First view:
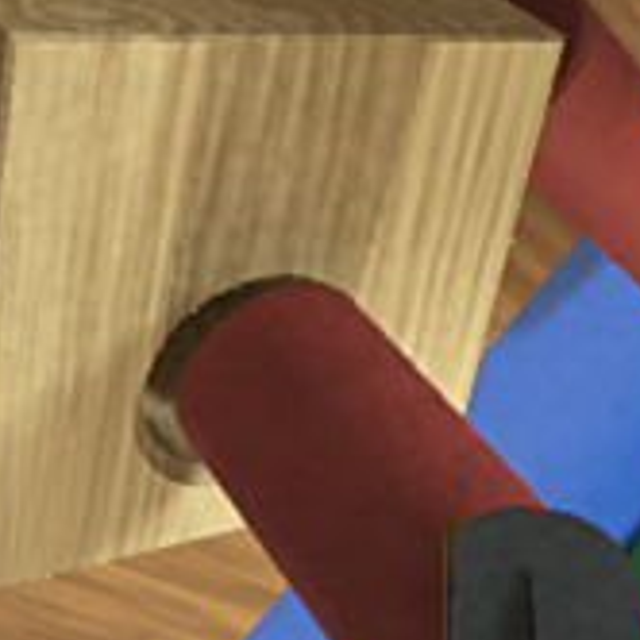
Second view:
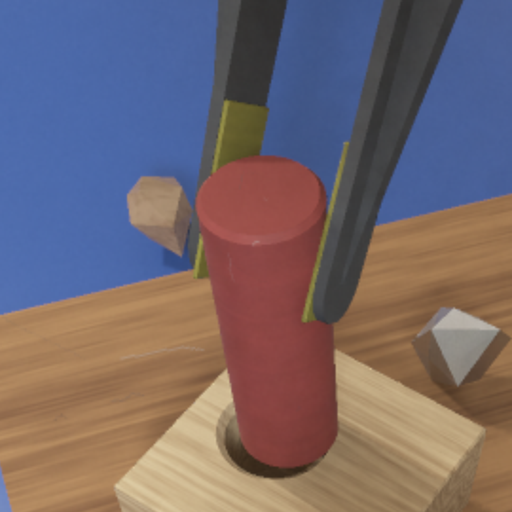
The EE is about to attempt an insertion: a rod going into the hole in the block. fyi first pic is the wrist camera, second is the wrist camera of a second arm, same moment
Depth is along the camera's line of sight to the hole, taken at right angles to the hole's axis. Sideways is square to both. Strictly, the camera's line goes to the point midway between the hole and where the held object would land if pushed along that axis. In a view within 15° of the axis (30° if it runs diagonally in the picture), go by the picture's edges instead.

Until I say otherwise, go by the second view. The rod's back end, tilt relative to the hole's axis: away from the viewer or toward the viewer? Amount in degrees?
1° away
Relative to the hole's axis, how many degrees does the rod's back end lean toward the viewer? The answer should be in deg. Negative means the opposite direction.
-1
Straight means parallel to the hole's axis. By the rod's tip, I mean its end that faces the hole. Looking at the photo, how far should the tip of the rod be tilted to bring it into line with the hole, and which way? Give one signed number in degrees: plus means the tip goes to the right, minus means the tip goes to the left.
-3°
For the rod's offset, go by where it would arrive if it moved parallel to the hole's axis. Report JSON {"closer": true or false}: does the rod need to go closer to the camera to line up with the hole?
{"closer": false}
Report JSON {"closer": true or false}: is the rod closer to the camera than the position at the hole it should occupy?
{"closer": true}
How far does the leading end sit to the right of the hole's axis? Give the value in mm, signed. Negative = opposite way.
3.8
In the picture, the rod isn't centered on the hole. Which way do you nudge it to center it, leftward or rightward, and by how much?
Leftward, 3.8 mm
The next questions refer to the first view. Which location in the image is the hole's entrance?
(251, 383)
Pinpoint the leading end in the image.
(270, 367)
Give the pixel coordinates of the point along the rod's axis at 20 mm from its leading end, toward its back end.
(360, 477)
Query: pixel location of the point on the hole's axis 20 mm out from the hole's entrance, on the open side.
(337, 484)
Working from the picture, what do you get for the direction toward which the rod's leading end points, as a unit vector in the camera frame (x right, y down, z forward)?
[-0.58, -0.50, 0.65]
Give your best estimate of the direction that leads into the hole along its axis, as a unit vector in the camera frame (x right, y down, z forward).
[-0.58, -0.45, 0.68]
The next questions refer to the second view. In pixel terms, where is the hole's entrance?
(274, 432)
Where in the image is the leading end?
(289, 430)
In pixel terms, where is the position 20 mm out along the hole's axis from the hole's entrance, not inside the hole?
(270, 377)
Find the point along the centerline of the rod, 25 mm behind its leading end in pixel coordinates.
(280, 357)
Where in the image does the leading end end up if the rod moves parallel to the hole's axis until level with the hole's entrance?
(289, 439)
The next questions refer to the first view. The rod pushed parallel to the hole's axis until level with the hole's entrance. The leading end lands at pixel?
(255, 350)
